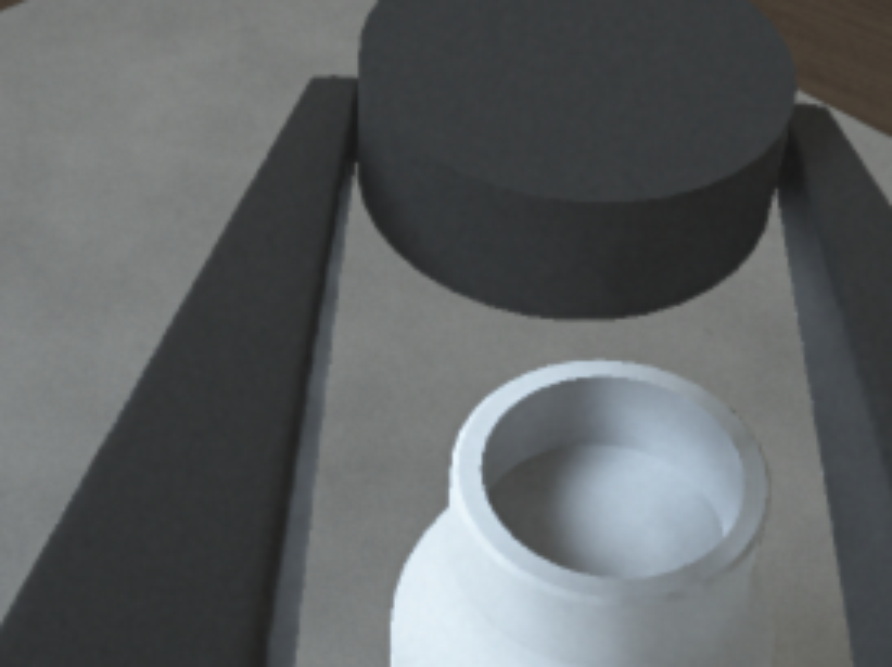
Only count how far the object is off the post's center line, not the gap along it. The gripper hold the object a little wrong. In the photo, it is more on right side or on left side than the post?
Left side
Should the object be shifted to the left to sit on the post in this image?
No
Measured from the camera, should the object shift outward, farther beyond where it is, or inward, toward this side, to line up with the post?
Inward
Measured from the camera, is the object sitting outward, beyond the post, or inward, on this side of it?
Outward
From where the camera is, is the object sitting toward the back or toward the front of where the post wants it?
back
